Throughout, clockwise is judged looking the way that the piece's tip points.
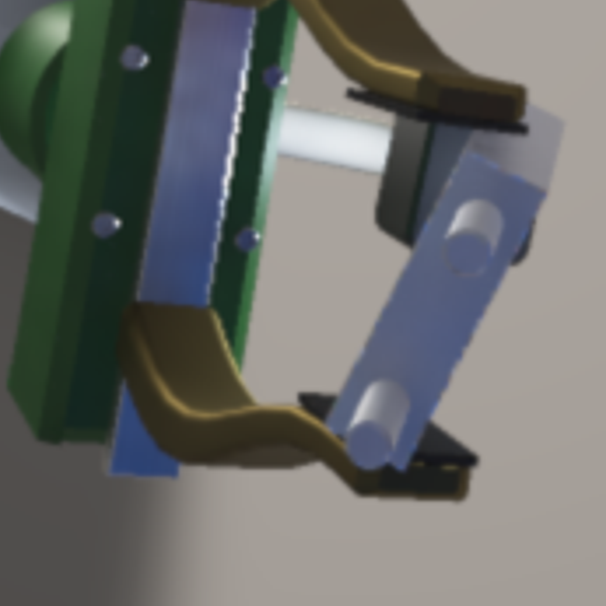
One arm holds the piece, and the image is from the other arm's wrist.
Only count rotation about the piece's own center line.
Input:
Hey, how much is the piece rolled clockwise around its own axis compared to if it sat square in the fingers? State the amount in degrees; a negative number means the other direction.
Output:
-18.6
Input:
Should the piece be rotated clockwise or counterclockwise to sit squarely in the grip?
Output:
clockwise
